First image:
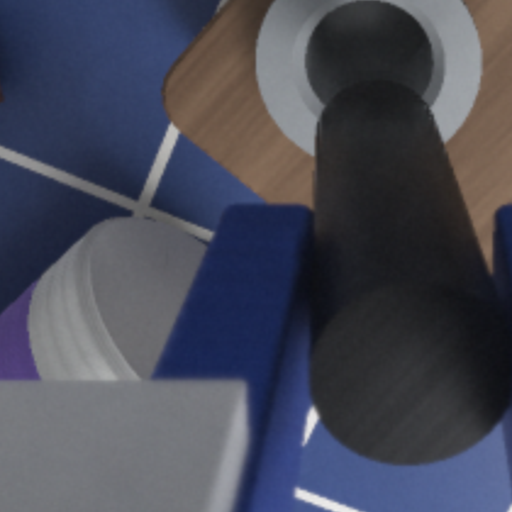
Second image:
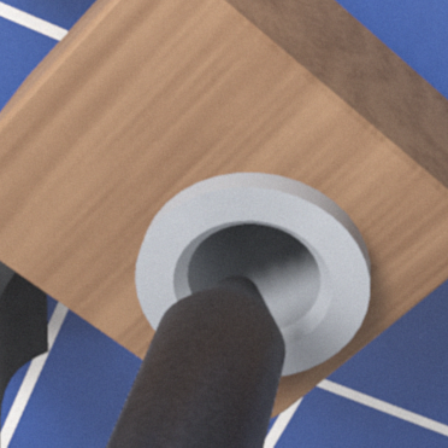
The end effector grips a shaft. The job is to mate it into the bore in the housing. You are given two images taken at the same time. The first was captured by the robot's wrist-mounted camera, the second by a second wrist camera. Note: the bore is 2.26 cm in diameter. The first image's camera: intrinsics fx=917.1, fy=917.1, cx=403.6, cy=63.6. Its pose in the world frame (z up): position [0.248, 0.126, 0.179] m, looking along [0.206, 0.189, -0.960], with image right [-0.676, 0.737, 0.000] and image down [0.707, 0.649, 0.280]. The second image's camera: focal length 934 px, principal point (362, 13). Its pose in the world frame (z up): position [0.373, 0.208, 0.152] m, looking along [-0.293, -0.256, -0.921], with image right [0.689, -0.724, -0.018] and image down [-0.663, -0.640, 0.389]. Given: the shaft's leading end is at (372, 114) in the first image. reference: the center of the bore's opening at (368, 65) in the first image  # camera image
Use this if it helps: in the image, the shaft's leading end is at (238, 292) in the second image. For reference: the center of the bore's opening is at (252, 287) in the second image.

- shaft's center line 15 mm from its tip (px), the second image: (215, 363)
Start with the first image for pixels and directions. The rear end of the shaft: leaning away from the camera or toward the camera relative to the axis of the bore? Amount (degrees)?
toward, 1°
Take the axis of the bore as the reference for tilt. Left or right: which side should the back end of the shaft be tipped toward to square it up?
Left
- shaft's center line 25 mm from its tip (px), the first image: (382, 172)
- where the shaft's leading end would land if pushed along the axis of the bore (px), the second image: (245, 257)
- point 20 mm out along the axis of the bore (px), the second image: (235, 376)
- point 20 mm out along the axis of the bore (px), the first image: (363, 102)
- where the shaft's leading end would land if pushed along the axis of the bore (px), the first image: (374, 98)
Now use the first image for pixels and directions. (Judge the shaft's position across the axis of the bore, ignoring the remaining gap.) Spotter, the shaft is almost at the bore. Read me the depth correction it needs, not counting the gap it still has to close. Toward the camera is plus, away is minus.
+5.8 mm
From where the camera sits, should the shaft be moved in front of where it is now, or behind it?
in front
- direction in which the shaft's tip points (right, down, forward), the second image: [0.10, -0.40, 0.91]
